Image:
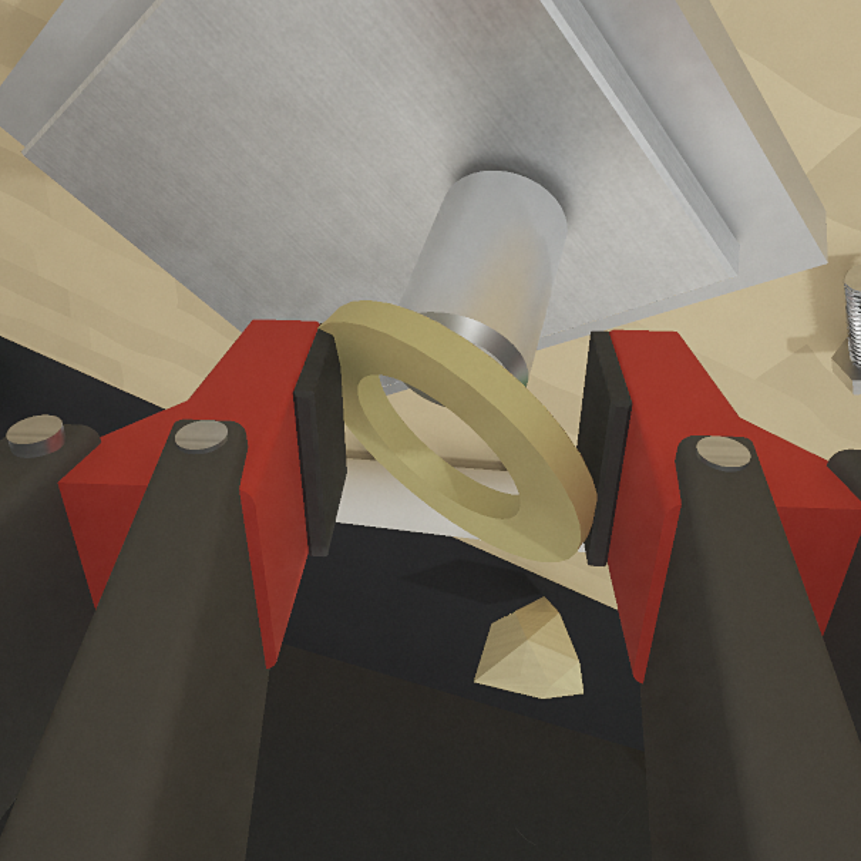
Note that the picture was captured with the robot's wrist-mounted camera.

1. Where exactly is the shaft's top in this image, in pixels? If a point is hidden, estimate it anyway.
(451, 374)

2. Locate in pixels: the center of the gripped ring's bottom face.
(455, 425)

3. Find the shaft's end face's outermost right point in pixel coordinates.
(509, 394)

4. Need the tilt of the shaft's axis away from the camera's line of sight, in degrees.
55

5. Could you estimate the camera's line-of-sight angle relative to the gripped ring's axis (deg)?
68

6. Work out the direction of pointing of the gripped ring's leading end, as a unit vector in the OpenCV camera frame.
[0.60, -0.67, 0.44]

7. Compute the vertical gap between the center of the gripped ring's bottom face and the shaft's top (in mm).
9.6

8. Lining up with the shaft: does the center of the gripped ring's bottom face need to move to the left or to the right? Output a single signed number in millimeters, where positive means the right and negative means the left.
-2.8

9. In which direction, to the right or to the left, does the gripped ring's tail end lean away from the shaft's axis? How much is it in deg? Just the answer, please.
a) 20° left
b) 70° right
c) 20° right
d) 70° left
a

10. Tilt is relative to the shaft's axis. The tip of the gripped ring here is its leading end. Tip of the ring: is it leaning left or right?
Right.

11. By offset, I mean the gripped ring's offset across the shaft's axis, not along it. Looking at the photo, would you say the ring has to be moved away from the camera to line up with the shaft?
Yes

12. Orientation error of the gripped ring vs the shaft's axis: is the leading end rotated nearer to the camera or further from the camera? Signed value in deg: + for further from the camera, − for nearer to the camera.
-8
